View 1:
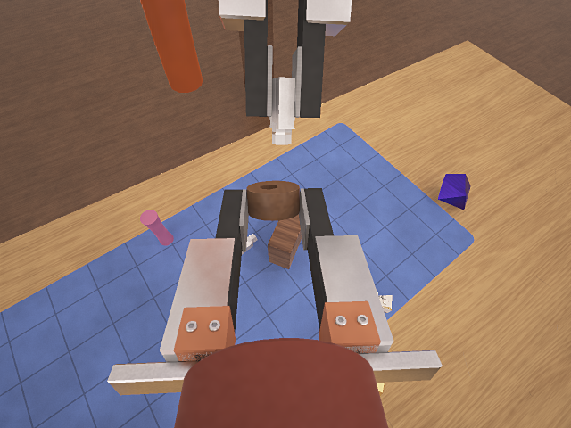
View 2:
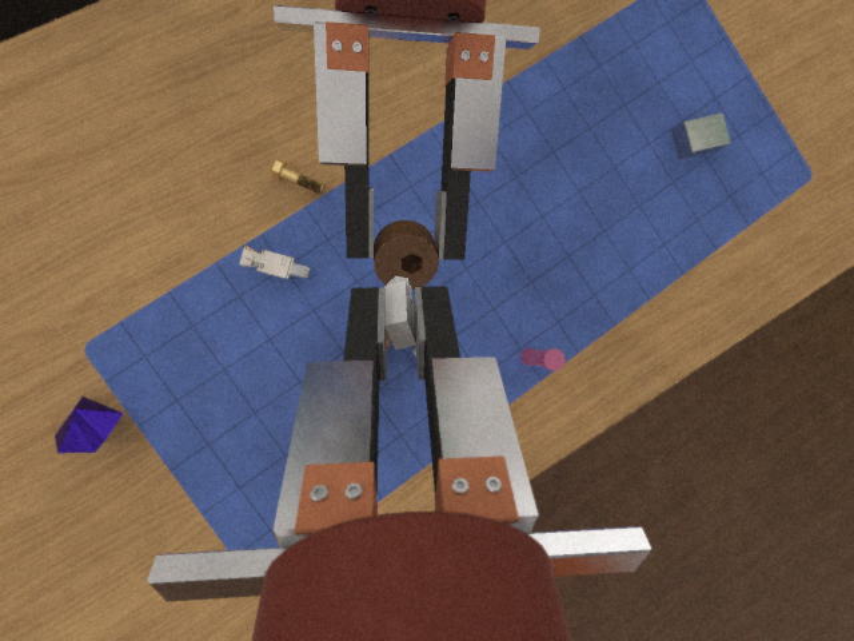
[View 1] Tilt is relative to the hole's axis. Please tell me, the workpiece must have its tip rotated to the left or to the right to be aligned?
To the right.
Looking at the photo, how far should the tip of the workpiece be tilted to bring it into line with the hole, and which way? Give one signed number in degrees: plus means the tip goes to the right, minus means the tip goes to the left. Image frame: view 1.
2.3°
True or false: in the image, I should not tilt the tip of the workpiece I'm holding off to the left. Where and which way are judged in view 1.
True
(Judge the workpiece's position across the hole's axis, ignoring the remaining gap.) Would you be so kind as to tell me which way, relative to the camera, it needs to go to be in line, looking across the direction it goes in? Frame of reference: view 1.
Away from the camera
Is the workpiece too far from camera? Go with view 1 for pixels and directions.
No
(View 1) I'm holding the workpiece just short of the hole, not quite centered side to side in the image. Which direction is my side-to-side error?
Rightward.
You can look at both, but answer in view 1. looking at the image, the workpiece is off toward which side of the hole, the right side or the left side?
the right side
